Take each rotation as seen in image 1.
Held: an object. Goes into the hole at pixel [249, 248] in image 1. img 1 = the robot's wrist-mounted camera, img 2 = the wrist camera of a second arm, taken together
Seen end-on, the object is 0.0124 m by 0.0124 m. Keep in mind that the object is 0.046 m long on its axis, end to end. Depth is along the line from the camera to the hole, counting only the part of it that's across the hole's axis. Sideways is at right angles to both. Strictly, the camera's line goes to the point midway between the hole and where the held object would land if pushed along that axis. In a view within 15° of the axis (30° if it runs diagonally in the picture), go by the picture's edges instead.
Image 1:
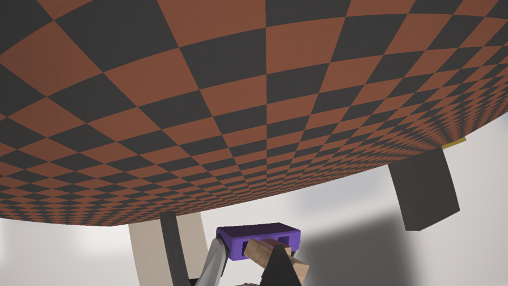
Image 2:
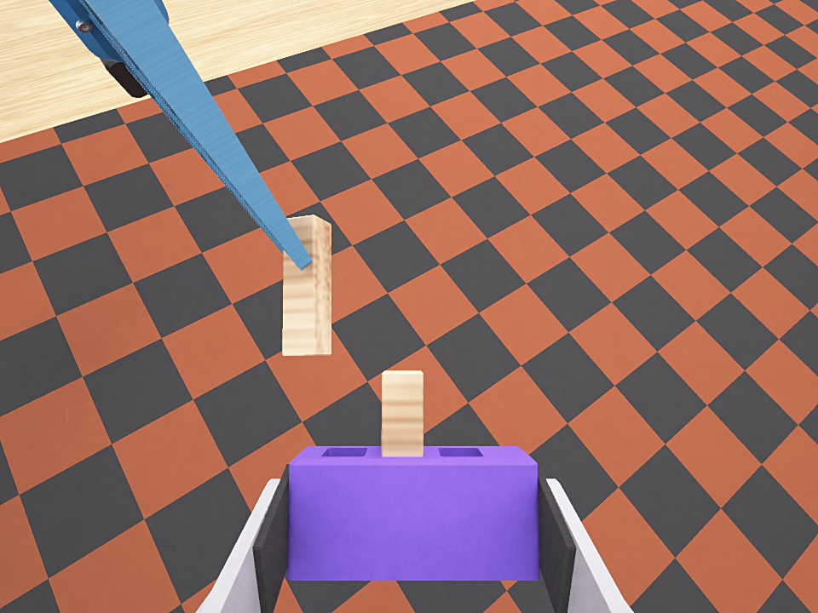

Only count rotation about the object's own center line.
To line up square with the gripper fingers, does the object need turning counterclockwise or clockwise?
Counterclockwise
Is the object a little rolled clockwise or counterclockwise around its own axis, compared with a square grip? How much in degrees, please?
Clockwise, 28.3 degrees
